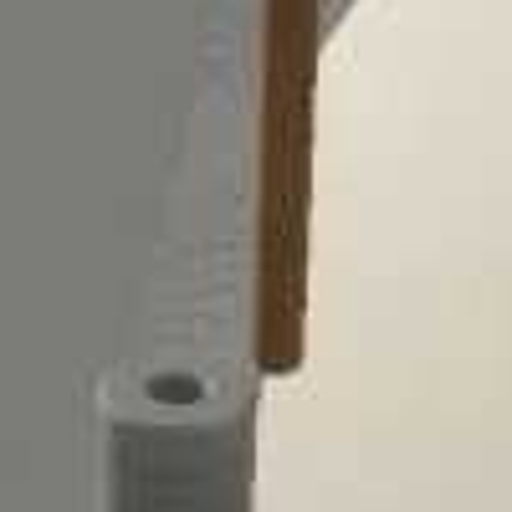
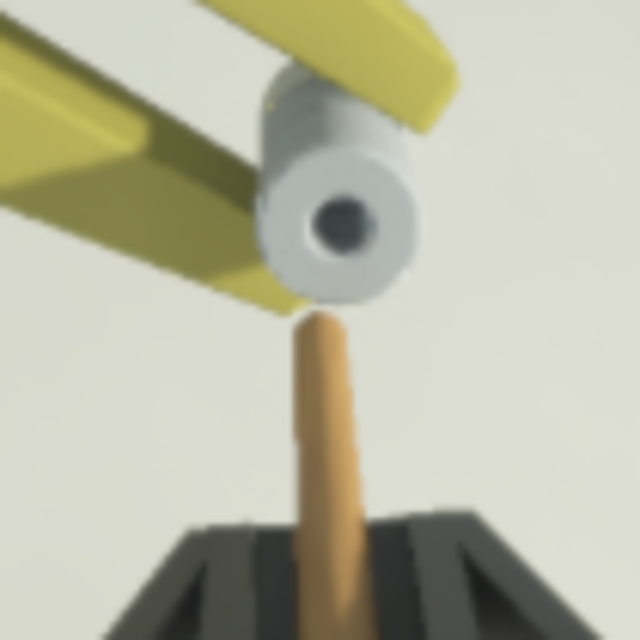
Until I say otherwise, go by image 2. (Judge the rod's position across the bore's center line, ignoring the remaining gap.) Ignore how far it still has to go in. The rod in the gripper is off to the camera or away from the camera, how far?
Away from the camera, 8.4 mm.
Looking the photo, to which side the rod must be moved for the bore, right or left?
Right
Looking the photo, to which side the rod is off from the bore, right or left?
Left
